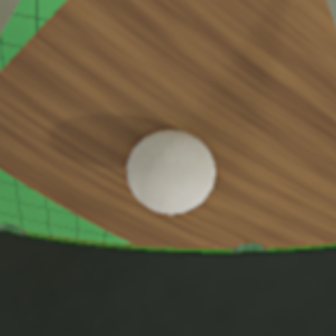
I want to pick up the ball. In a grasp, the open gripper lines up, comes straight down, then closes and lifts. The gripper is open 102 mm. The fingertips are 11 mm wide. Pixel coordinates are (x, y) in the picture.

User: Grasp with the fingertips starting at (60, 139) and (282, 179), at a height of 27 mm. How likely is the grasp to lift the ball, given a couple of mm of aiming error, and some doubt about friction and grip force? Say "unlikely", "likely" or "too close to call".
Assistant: too close to call
